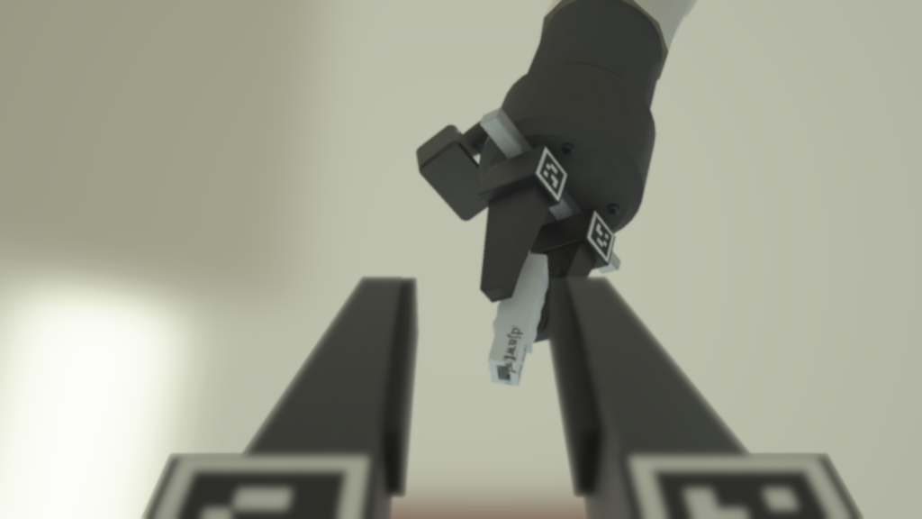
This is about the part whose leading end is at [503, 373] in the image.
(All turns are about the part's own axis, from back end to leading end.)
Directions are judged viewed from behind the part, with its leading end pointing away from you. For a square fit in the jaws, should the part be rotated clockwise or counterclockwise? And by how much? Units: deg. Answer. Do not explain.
30.9 degrees clockwise
